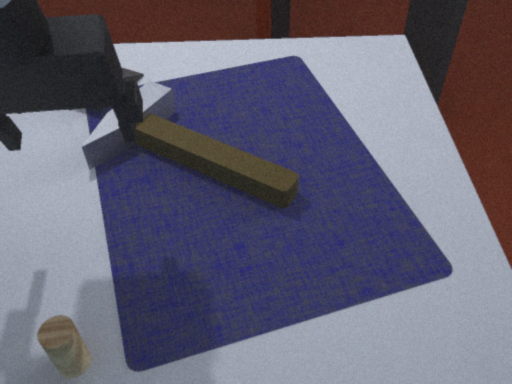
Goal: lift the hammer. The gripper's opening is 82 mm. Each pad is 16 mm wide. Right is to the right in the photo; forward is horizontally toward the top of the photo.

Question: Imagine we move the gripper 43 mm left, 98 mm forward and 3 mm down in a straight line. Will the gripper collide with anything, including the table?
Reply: No
